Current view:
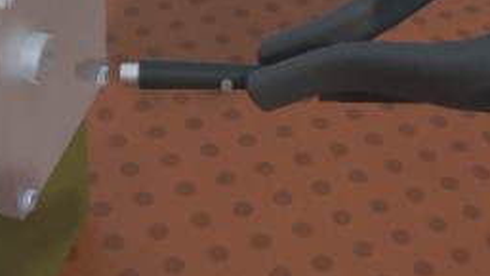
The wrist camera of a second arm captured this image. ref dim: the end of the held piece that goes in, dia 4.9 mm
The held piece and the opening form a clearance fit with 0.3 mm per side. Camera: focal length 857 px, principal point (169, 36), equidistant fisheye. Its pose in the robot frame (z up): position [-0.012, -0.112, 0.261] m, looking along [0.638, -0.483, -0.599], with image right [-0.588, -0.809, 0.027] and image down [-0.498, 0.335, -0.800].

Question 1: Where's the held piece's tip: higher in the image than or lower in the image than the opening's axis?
Higher

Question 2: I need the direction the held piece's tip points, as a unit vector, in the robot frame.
[0.72, 0.68, -0.14]

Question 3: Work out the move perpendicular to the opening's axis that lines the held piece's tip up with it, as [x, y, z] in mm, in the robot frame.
[0.0, 0.1, -1.3]

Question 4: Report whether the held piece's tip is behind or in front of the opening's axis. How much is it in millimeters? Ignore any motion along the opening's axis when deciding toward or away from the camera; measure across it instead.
In front, 0.8 mm
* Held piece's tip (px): (122, 73)
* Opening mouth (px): (47, 60)
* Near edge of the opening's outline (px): (43, 59)
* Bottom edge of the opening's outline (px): (44, 70)
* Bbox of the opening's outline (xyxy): [42, 49, 51, 70]
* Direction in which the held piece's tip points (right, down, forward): [-0.98, -0.02, 0.21]
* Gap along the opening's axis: 20.7 mm
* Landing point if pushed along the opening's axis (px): (46, 56)
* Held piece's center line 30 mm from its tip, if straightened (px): (238, 98)
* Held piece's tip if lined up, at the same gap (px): (122, 77)
